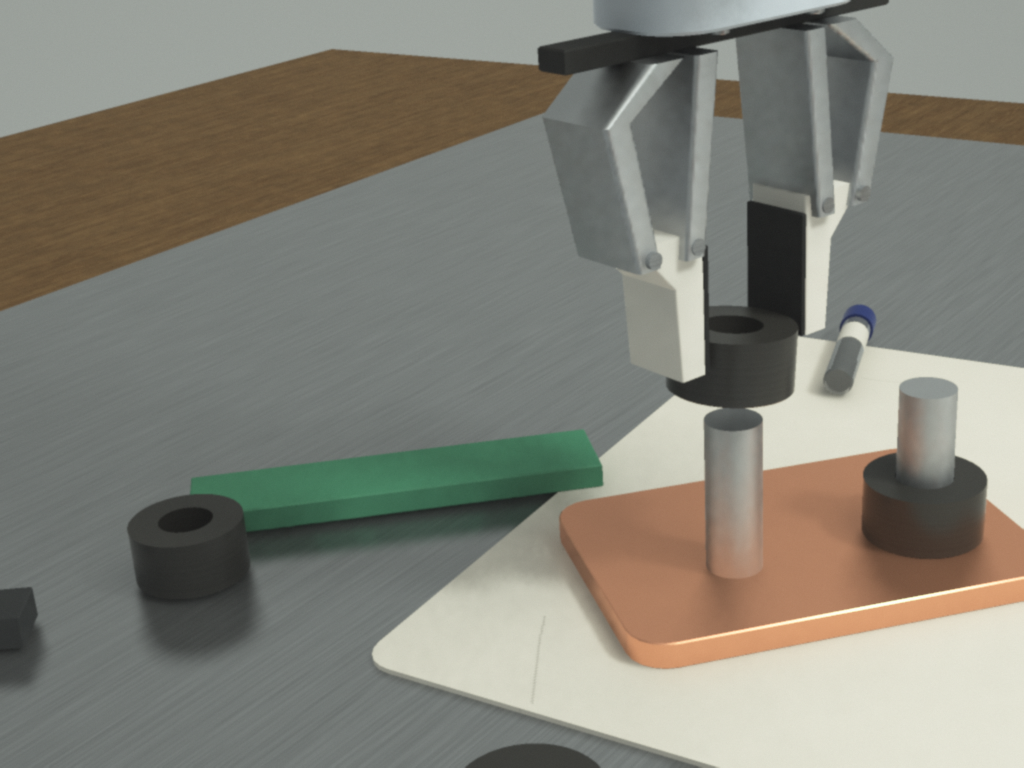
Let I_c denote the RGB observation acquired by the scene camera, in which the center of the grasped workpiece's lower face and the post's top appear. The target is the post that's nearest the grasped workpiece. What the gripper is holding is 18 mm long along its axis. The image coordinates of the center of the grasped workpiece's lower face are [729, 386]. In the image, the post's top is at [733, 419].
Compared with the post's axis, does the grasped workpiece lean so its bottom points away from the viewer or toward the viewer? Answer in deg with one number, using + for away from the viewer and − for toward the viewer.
-3.2

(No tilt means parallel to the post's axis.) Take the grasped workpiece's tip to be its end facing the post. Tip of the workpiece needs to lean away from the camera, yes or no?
Yes

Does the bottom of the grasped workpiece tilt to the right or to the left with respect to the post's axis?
left

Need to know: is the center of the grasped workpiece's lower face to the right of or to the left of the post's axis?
left

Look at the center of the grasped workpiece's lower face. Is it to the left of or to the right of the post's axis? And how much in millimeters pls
0.9 mm left
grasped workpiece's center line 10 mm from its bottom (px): [731, 352]
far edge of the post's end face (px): [733, 407]
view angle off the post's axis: 65.9 degrees
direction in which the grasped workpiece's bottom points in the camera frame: [0.00, 0.94, 0.34]
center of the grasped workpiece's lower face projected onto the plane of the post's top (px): [730, 418]
